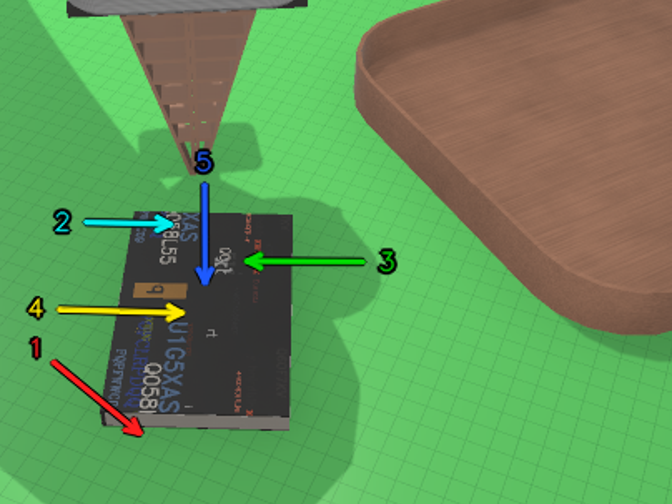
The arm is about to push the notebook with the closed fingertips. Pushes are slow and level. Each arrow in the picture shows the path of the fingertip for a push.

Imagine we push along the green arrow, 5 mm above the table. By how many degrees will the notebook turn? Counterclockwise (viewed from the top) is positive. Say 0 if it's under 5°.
16
